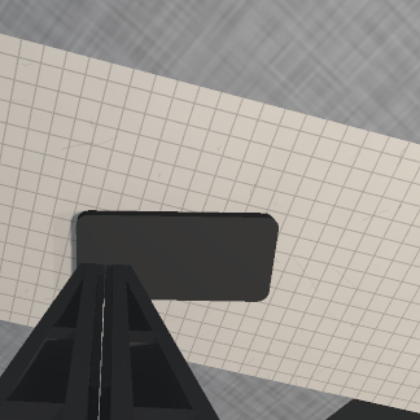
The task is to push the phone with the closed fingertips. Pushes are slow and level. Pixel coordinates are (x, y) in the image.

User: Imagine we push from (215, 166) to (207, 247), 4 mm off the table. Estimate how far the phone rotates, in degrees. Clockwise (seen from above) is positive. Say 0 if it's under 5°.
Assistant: 19

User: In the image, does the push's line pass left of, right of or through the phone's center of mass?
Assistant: Right of it

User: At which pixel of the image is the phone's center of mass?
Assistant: (174, 256)

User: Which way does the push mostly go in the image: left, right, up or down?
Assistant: down
